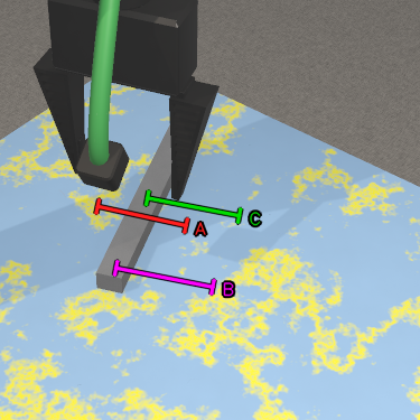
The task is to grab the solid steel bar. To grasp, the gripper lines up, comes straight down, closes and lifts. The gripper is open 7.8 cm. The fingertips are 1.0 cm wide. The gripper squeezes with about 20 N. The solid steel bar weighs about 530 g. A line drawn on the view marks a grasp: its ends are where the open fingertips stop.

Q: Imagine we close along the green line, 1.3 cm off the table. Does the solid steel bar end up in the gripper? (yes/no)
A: no
